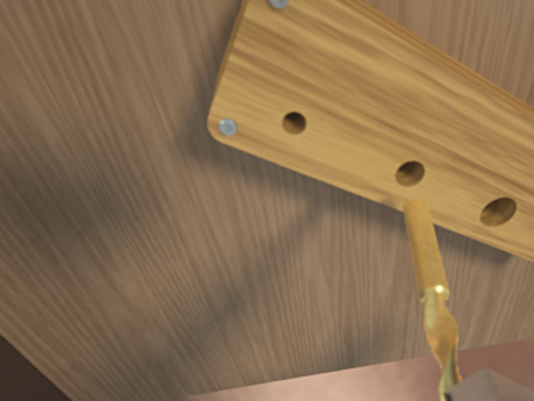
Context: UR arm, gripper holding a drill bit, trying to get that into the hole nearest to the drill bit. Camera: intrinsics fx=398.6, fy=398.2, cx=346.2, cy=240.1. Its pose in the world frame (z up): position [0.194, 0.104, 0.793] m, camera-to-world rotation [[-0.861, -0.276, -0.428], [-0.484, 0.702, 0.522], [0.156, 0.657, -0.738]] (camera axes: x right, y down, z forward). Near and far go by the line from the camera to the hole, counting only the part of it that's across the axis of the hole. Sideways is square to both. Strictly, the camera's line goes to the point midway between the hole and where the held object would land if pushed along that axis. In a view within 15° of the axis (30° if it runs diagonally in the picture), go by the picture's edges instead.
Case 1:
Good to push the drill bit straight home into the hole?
Not yet. Tilt the drill bit's back end 9 degrees to the right, pivoting on its leading end. Shift the drill bit 2.9 mm to the right and 3.3 mm toward the viewer. Then guide it straight in.
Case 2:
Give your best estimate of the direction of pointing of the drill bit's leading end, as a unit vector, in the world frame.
[-0.07, -0.14, -0.99]
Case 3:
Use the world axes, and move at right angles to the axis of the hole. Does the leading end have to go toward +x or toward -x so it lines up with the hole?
+x
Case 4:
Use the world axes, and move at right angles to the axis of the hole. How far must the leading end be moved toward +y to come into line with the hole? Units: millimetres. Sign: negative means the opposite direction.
-4.2
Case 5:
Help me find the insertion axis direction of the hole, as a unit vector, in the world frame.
[0.00, 0.00, -1.00]
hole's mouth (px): (410, 174)
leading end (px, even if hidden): (415, 205)
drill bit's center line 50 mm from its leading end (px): (446, 355)
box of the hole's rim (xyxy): [395, 160, 425, 187]
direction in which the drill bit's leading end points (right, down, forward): [-0.02, -0.73, 0.69]
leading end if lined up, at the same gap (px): (420, 194)
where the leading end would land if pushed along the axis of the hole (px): (405, 185)
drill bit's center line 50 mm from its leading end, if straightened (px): (480, 342)
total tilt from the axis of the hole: 9 degrees
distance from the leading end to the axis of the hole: 4.4 mm
